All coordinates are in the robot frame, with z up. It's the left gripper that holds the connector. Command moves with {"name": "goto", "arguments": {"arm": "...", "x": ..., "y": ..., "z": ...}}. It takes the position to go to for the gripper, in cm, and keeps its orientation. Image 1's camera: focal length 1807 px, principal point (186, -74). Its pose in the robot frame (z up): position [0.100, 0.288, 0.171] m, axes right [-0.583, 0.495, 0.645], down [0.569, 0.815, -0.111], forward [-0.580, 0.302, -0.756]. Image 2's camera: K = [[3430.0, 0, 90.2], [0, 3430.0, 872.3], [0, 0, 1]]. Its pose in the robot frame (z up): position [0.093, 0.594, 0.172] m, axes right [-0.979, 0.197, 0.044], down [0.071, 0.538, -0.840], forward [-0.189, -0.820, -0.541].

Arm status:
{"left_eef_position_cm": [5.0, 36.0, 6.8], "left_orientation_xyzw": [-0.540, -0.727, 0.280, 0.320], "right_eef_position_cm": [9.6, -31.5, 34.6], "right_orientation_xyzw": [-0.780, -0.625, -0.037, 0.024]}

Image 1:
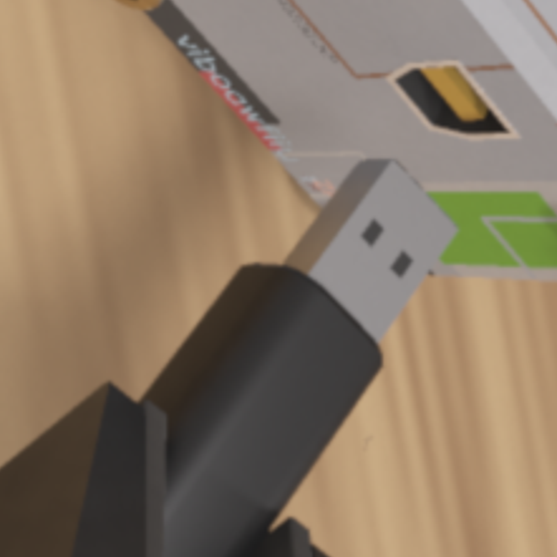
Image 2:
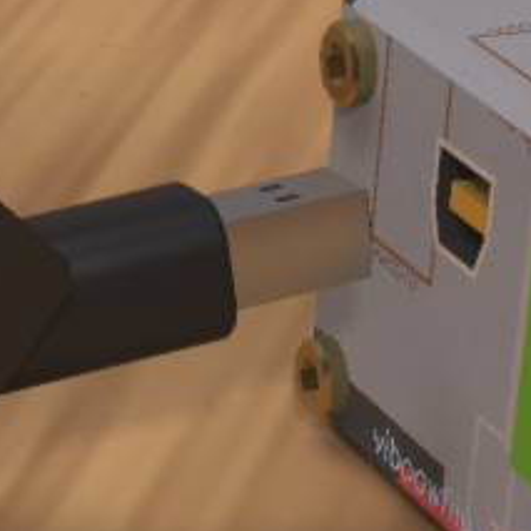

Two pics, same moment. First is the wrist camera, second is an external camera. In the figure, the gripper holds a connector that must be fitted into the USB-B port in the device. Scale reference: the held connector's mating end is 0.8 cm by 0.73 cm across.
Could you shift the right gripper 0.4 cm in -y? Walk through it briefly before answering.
Now at [9.6, -31.5, 34.6]
Move by [0.0, -0.4, 0.0]
x: 9.6 + 0.0 = 9.6
y: -31.5 - 0.4 = -31.9
z: 34.6 + 0.0 = 34.6
Final answer: {"name": "goto", "arguments": {"arm": "right", "x": 9.6, "y": -31.9, "z": 34.6}}
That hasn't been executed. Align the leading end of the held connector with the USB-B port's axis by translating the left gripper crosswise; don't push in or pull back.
{"name": "goto", "arguments": {"arm": "left", "x": 5.0, "y": 36.0, "z": 6.8}}
